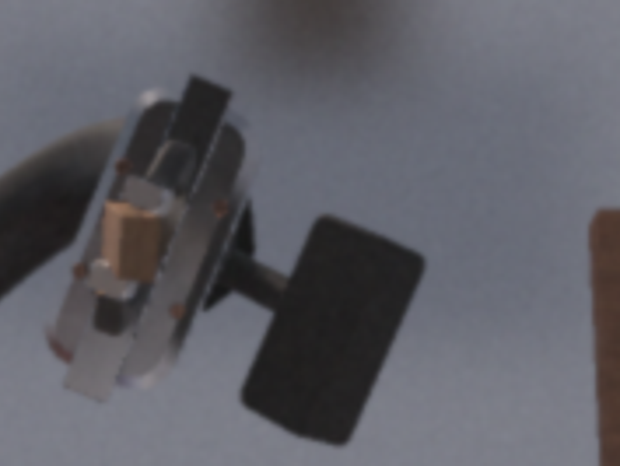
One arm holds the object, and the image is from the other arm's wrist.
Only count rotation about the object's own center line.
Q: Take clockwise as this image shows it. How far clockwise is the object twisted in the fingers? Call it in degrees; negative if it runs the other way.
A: -19
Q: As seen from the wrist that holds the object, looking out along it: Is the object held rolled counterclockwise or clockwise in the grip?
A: Clockwise
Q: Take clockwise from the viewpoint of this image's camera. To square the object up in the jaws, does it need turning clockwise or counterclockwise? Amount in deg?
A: Clockwise, 19 degrees
